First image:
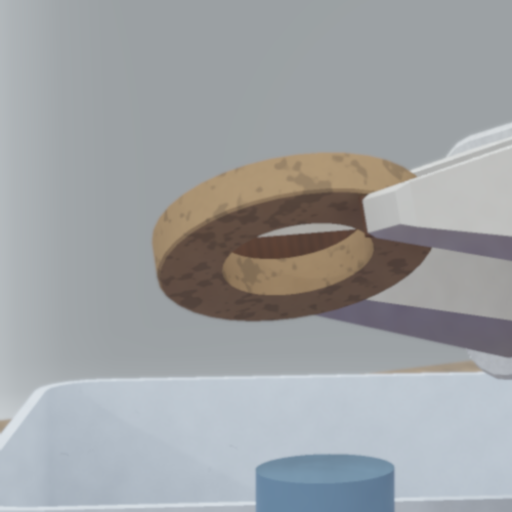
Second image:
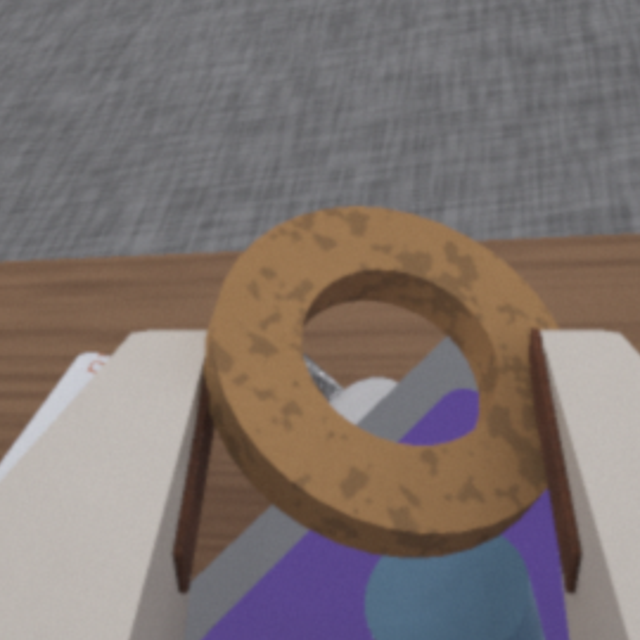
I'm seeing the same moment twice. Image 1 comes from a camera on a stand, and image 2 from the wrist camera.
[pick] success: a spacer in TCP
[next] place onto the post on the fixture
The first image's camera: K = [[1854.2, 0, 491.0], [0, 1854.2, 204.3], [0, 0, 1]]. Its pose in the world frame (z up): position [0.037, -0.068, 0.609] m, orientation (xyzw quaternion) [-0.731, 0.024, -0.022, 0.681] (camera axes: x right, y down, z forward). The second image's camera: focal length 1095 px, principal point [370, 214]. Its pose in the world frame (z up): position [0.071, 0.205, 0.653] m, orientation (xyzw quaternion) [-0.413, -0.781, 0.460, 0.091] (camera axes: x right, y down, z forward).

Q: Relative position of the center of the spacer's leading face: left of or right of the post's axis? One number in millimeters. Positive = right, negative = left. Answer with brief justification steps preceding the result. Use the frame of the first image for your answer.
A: Bottom at [298, 260], post at [325, 468]
Gap along the axis ≈ 25.1 mm
Pushed straight on, it lands at [300, 473]
Its miss has a component of 25.0 px left
Scale that way ≈ 8.5 px/mm
Offset = 25.0 / 8.5 = 2.9 mm
Answer: -2.9
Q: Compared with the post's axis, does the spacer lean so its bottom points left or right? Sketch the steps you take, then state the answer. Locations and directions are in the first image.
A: Bottom at [298, 260]
10 mm back along its center line: [284, 186]
If it were straight, that would be at [297, 174]
The difference has a component of 13.6 px left
At about 8.57 px/mm, that's 13.6 / 8.57 = 1.6 mm
Its rear end leans asin(1.6 / 10) = 9° that way, so its bottom points right
Answer: right
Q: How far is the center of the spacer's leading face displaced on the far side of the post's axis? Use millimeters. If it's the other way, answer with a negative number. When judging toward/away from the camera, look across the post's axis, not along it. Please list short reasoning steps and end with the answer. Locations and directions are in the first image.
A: The first image: bottom at [298, 260], post at [325, 468]
The second image: bottom at [385, 382], post at [445, 591]
Let g be the gap along the axis, d the offset away from the first image's camera, and s the offset to the right in the first image
s ≈ -2.9 mm
In the first image it looks 24.0 mm out along the axis: 0.98 g + 0.21 d = 24.0
In the second image it looks 18.1 mm out along the axis: 0.6 g - 0.63 d - 0.49 s = 18.1
Solving: g = 25.1 mm, d = -2.6 mm
Answer: -2.6
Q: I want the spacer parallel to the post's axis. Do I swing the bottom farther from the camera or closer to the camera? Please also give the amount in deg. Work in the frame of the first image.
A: farther, 32°
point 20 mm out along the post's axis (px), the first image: [324, 301]
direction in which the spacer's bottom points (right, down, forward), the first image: [0.21, 0.87, -0.45]
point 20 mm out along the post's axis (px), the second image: [400, 454]
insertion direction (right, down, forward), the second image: [0.24, 0.79, 0.56]
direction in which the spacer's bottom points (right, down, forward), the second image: [-0.29, 0.64, 0.71]
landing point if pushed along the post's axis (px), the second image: [442, 558]
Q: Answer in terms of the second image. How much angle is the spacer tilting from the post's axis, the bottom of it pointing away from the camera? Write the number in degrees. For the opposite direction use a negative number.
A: 21
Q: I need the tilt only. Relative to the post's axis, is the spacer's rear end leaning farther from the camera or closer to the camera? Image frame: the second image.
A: closer
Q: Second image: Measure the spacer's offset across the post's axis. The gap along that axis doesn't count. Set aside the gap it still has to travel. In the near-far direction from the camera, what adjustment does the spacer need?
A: Move it nearer the camera.
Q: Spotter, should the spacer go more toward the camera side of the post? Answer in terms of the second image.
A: Yes
